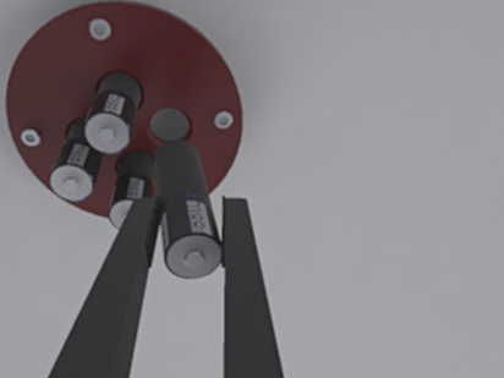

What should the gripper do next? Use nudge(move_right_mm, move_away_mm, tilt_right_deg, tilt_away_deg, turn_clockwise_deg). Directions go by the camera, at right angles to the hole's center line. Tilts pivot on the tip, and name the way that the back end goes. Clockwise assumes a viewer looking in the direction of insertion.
nudge(-3.1, 3.6, -5, 1, 0)
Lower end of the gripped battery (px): [176, 159]
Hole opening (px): [169, 128]
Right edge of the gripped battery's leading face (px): [198, 160]
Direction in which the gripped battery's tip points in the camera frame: [-0.17, -0.55, 0.82]
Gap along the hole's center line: 32.2 mm
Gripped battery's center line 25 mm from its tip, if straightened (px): [175, 202]
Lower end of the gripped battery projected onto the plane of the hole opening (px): [178, 119]
